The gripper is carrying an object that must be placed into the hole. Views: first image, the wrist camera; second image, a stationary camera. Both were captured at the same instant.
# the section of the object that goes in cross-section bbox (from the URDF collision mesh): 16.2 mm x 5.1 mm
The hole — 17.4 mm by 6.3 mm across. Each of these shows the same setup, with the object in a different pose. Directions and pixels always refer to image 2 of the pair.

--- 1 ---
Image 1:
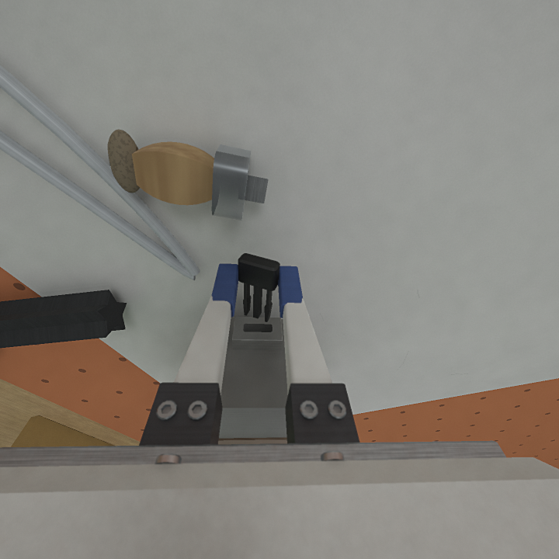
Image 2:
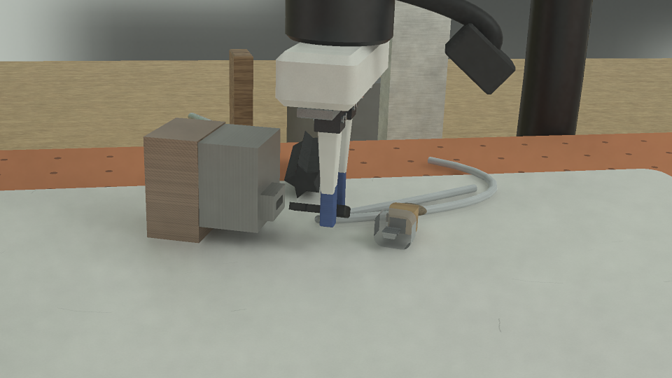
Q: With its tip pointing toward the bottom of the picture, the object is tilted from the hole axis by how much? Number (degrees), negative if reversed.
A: 0
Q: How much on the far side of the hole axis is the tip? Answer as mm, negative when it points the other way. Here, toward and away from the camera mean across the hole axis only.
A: +1.4
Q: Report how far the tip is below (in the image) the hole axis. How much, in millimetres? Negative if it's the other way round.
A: +1.9
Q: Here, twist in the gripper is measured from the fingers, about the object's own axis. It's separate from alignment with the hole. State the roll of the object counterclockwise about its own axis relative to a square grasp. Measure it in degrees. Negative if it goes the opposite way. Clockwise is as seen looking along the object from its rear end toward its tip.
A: -22
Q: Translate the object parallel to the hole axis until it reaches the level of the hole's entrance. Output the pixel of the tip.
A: (279, 205)

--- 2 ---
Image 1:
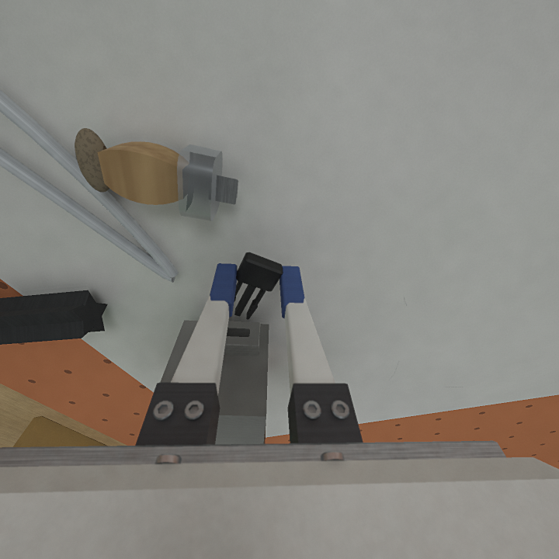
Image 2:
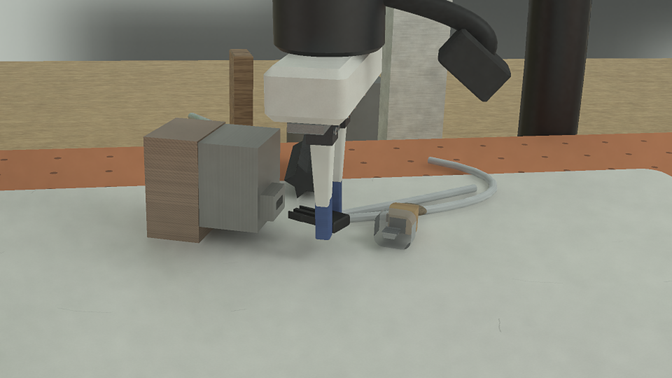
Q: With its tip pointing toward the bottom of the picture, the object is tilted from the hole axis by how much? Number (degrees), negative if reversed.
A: -7
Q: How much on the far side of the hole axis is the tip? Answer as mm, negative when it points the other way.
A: +0.9
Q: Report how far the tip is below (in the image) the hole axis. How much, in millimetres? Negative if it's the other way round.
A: +5.3
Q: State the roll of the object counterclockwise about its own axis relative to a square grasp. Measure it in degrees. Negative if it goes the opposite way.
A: 0
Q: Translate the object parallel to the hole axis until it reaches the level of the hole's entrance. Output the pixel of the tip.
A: (279, 210)

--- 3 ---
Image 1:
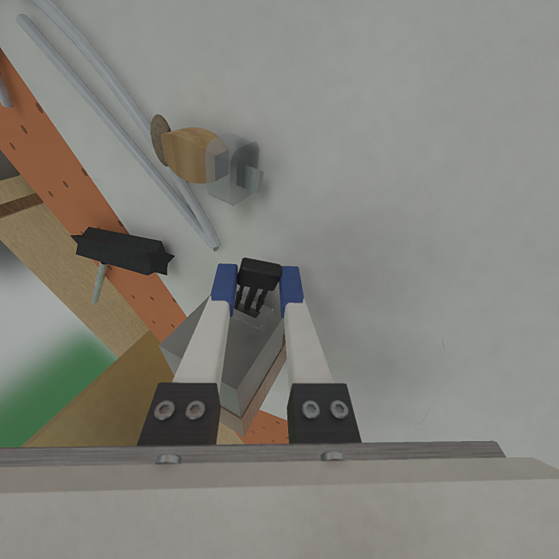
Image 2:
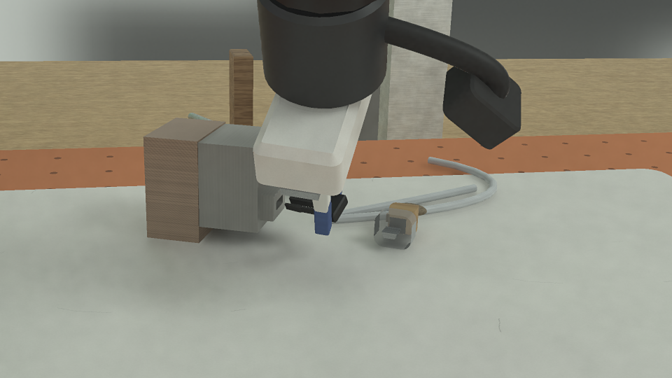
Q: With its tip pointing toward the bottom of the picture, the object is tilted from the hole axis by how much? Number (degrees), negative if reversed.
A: -4
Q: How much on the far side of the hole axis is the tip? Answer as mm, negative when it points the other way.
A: -3.9
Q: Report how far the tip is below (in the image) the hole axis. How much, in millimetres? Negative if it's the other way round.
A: -2.8
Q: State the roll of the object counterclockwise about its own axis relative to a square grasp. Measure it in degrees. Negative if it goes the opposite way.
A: -1
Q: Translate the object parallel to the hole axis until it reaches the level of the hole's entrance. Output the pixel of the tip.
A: (278, 198)
